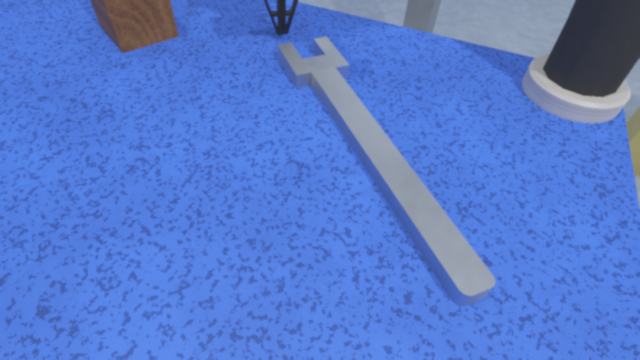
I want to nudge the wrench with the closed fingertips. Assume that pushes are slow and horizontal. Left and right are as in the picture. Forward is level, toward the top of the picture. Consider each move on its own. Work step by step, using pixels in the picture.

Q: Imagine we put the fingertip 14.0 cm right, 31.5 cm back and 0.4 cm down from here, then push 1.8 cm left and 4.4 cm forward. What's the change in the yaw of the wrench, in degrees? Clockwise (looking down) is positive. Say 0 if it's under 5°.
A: Center of mass: (358, 126)
Path: (495, 327) to (447, 258)
Looking along the push, its line passes 0.1 cm left of the center of mass.
That leaves almost no lever to turn it.
Answer: 0

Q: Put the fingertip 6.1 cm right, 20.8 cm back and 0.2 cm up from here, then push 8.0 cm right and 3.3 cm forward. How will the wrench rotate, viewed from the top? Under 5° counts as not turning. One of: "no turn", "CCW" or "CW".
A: Center of mass: (358, 126)
Path: (347, 176) to (446, 148)
Looking along the push, its line passes 5.1 cm right of the center of mass.
Pushing on the right turns it counterclockwise.
Answer: CCW

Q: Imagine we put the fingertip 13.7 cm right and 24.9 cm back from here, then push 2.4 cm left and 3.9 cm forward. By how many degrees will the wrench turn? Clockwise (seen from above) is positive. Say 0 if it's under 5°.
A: Center of mass: (358, 126)
Path: (463, 227) to (417, 182)
Looking along the push, its line passes 0.1 cm right of the center of mass.
That leaves almost no lever to turn it.
Answer: 0

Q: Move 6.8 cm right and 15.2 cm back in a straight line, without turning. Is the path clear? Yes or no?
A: Path of the gripper's tip: (282, 33) to (352, 128)
Height above the table: 0.9 cm to 0.9 cm
After 2.8 cm, a finger hits the wrench at (291, 42).
Answer: No

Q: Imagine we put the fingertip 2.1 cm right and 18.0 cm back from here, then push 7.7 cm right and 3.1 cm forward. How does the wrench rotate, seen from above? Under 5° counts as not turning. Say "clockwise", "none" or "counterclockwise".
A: Center of mass: (358, 126)
Path: (294, 150) to (388, 126)
Looking along the push, its line passes 1.0 cm right of the center of mass.
Pushing on the right turns it counterclockwise.
Answer: counterclockwise
